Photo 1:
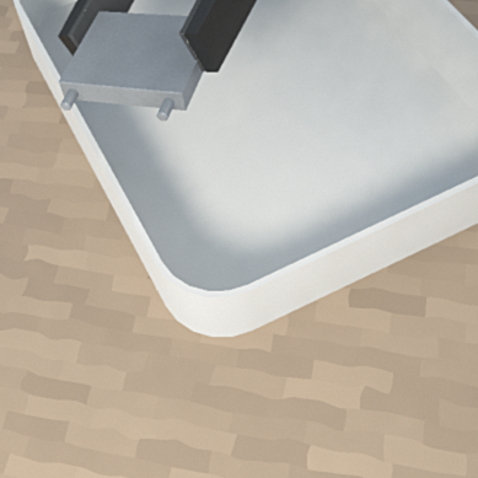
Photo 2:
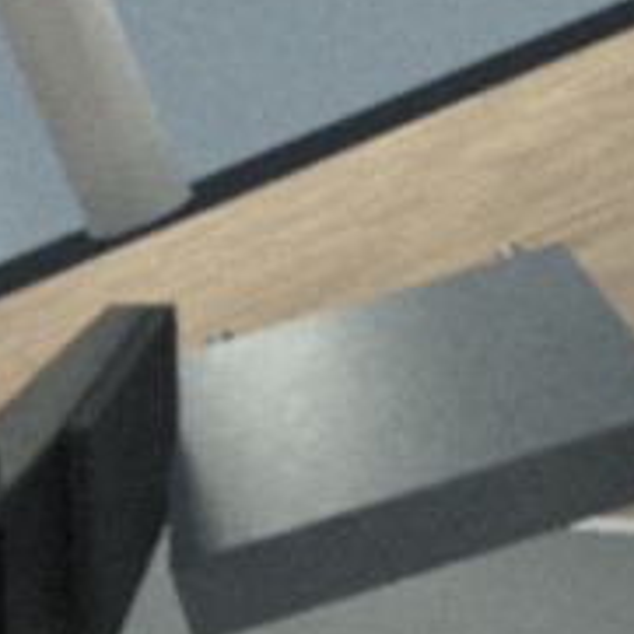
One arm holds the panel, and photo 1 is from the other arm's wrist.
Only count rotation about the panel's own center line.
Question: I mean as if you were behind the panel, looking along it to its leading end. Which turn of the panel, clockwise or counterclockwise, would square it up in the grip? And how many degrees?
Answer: Clockwise, 13°
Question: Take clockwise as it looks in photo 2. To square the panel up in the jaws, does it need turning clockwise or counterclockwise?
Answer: Clockwise
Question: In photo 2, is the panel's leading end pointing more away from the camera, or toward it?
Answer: Away
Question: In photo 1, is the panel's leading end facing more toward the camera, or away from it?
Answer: Toward
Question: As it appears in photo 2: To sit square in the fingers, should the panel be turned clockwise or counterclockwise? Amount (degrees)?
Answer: Clockwise, 13°
